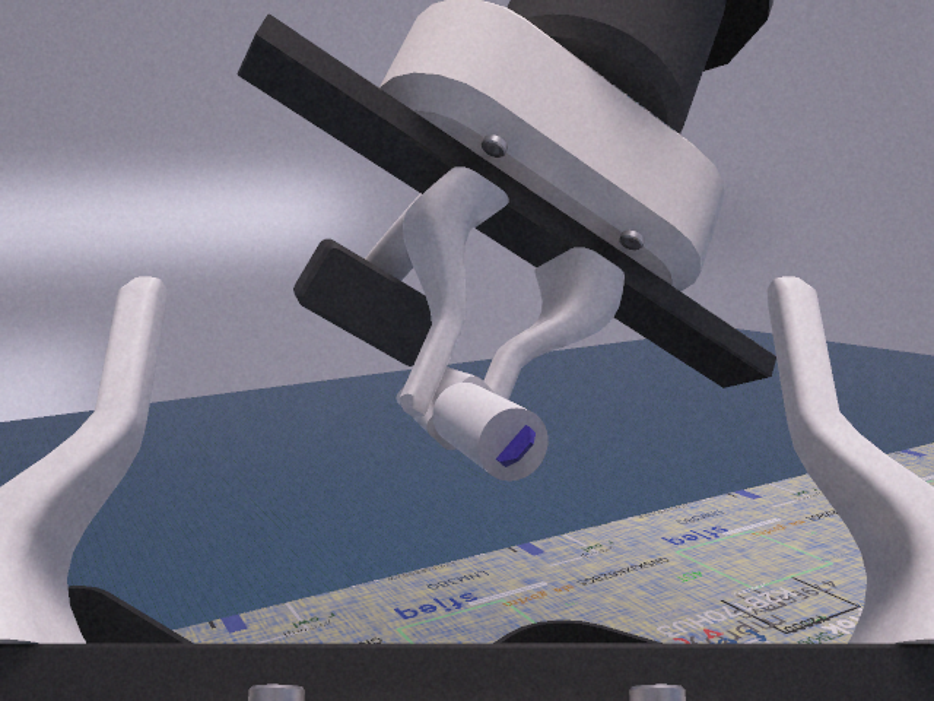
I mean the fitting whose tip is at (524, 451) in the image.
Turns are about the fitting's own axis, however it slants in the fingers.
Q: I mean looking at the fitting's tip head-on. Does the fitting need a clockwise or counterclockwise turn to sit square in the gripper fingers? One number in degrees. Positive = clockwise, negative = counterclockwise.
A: -13
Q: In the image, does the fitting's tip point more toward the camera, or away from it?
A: Toward
